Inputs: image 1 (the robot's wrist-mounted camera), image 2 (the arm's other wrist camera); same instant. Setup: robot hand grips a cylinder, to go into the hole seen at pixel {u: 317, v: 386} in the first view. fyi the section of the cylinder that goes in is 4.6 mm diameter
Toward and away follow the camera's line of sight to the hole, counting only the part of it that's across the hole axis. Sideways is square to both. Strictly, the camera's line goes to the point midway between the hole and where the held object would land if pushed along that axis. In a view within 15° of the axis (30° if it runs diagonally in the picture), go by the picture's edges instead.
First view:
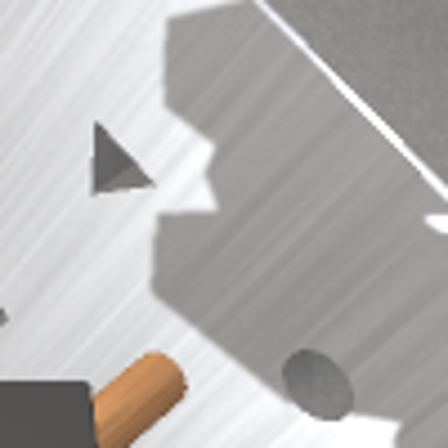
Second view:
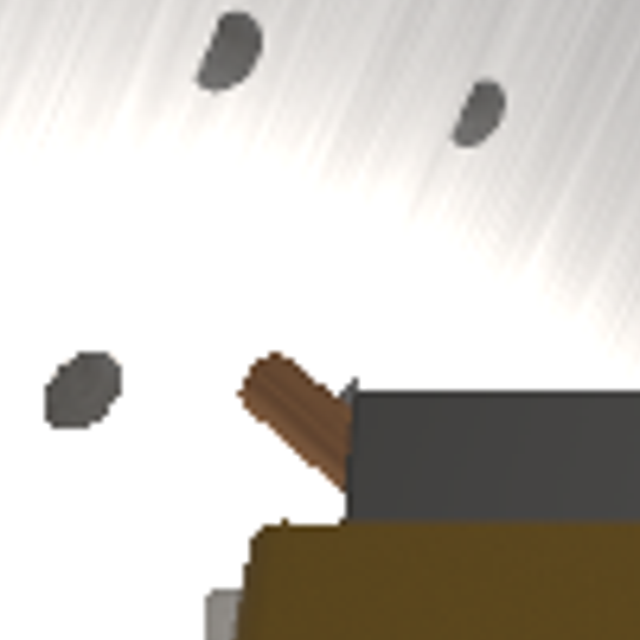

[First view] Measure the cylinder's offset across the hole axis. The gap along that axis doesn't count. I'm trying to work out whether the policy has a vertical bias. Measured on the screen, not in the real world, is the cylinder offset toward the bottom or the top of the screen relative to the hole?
Top
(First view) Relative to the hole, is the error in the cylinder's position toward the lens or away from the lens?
Away from the lens
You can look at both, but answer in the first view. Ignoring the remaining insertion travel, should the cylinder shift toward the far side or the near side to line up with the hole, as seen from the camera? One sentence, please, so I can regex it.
It should shift toward the near side.
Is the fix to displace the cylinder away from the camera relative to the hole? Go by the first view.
No
